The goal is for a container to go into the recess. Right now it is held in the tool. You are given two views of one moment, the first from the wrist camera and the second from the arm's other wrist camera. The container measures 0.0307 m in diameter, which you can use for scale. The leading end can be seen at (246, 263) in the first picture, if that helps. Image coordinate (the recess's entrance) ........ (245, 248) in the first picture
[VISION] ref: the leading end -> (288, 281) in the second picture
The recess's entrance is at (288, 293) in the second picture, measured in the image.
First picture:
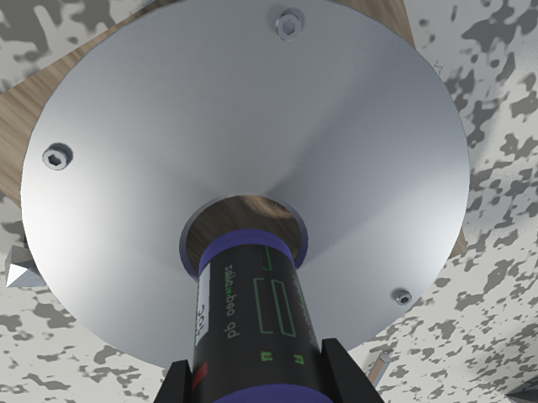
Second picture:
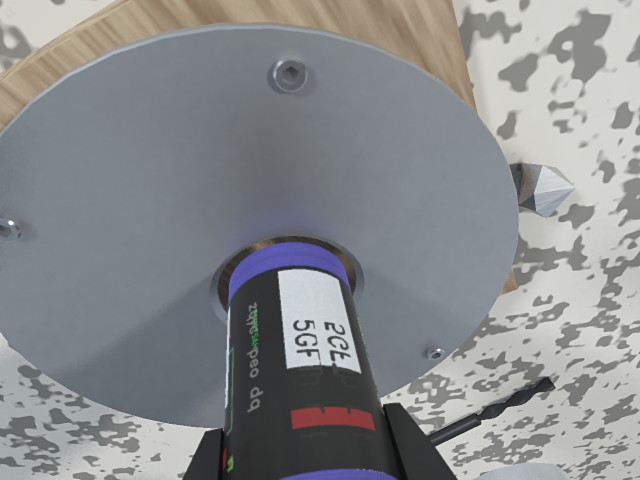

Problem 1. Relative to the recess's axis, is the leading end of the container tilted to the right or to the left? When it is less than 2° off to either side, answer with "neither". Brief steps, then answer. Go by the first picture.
Leading end at (246, 263)
30 mm back along its center line: (254, 337)
If it were straight, that would be at (254, 337)
The difference has a component of 0.0 px to the right
At about 3.86 px/mm, that's 0.0 / 3.86 = 0.0 mm
Its tail end leans asin(0.0 / 30) = 0° that way
So: neither
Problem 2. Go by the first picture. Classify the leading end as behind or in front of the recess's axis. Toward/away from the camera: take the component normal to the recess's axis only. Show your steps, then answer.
The first picture: leading end at (246, 263), recess at (245, 248)
The second picture: leading end at (288, 281), recess at (288, 293)
Let g be the gap along the axis, d the offset away from the first picture's camera, and s the offset to the right in the first picture
s ≈ -0.2 mm
In the first picture it looks 5.1 mm out along the axis: 0.6 g + 0.8 d = 5.1
In the second picture it looks -3.0 mm out along the axis: 0.73 g - 0.68 d = -3.0
Solving: g = 1.1 mm, d = 5.6 mm
So: Behind
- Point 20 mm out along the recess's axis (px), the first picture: (250, 291)
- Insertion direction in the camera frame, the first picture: [-0.13, -0.48, 0.87]
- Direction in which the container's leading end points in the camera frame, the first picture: [-0.13, -0.48, 0.87]
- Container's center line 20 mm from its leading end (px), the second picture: (295, 344)
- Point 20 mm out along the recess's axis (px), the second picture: (296, 355)
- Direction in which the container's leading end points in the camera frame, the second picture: [-0.14, -0.64, 0.76]
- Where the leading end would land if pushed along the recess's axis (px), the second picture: (288, 279)
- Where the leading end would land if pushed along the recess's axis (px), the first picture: (246, 262)
